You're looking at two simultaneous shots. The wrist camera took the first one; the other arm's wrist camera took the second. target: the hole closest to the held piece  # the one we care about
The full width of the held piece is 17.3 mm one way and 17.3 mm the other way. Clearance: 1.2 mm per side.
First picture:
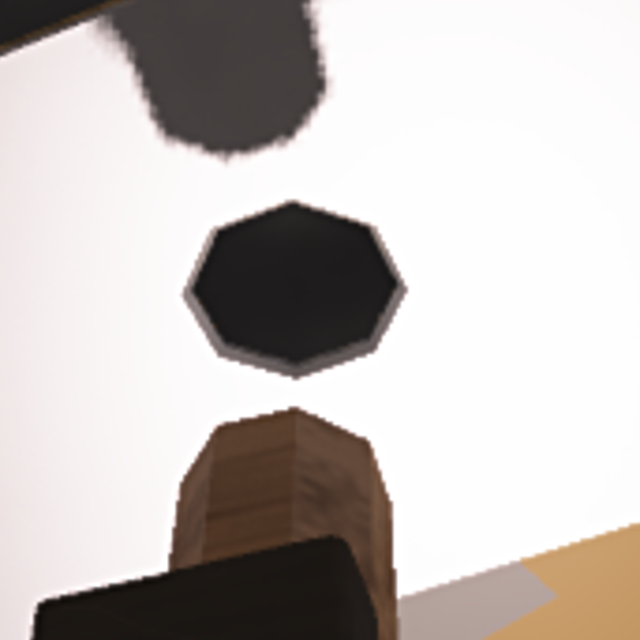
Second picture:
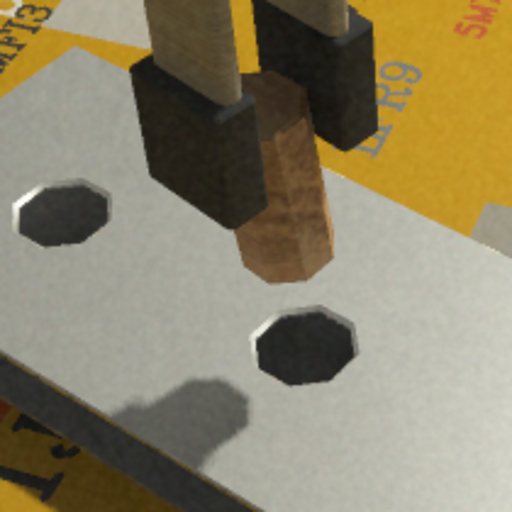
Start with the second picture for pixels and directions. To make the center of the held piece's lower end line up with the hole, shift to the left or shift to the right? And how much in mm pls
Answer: right, 0.9 mm

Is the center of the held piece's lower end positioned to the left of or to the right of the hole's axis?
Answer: left
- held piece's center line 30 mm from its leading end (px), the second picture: [263, 141]
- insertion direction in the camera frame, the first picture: [0.00, -0.50, 0.86]
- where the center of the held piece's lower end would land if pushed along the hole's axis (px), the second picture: [300, 351]
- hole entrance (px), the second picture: [304, 345]

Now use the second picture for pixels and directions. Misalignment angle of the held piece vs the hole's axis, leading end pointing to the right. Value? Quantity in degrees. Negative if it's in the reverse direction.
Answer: 4.5

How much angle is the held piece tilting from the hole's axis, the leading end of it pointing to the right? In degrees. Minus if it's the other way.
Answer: 4.5

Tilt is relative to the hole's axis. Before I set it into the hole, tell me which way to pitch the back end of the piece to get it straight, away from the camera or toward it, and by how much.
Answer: Away from the camera by 4.5°

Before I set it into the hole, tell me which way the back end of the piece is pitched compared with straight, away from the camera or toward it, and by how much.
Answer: Toward the camera by 4.5°
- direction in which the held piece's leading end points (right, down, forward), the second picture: [0.07, 0.63, 0.78]
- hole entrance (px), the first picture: [294, 292]
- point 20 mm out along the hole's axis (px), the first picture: [298, 429]
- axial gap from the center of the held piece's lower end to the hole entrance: 28.9 mm

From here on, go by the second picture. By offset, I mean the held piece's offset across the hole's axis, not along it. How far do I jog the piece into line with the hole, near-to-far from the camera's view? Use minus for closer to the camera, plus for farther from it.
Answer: +1.6 mm

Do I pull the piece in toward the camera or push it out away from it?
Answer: Push it out away from the camera, 1.6 mm.
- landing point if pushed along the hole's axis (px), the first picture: [283, 281]
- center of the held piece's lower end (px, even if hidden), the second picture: [289, 250]
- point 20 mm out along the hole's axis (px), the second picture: [296, 276]
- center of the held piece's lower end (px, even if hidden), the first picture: [286, 488]
